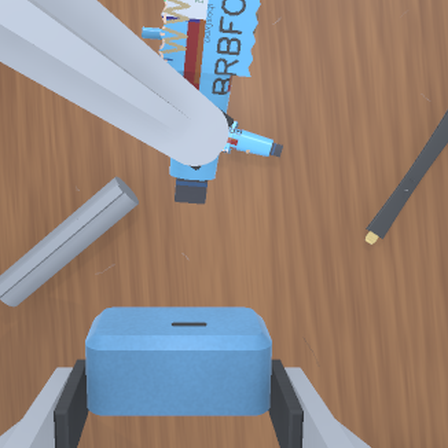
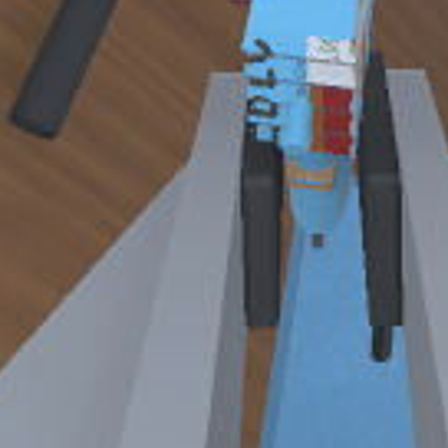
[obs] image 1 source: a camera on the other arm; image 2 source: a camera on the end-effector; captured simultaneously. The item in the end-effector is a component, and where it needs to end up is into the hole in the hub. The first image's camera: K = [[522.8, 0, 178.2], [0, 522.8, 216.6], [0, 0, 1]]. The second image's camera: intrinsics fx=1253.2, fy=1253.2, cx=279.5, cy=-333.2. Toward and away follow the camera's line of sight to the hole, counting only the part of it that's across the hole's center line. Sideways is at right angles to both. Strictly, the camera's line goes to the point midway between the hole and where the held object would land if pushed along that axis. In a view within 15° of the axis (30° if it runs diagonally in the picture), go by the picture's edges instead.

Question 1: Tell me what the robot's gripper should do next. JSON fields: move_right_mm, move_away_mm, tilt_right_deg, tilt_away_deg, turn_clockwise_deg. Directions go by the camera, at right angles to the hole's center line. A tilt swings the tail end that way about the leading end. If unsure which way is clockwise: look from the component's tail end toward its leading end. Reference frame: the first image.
{"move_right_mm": 0.0, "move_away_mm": -1.3, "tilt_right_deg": -5, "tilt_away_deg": 10, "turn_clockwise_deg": 1}
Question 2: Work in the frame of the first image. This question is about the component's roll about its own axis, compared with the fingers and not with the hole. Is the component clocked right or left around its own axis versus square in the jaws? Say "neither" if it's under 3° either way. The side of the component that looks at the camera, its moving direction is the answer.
Left
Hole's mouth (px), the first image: (189, 324)
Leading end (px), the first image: (189, 202)
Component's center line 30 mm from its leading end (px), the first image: (205, 44)
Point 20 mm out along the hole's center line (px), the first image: (189, 229)
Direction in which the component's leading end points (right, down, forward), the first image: [-0.09, 0.93, 0.37]
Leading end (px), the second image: (321, 216)
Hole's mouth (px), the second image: (383, 324)
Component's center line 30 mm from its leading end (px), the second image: (316, 19)
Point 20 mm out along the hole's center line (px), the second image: (346, 243)
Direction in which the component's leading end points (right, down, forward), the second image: [0.03, 0.78, 0.63]
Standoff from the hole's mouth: 25.3 mm
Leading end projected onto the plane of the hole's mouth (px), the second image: (371, 322)
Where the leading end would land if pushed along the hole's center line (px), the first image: (189, 321)
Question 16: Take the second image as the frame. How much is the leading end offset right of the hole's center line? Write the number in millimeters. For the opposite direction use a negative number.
-1.0
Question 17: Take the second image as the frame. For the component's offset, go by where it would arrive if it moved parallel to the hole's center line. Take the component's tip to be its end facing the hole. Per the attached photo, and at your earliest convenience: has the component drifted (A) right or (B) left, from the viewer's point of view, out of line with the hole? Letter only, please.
B
